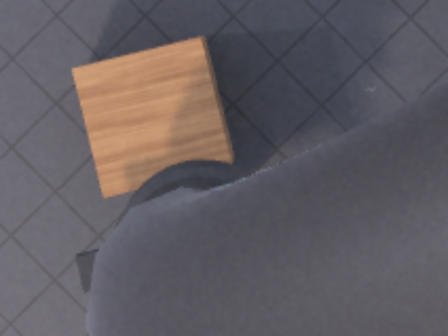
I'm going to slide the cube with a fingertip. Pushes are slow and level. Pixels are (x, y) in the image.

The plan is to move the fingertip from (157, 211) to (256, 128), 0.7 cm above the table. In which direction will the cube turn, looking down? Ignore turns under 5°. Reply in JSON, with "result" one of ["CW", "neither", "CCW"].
{"result": "CCW"}
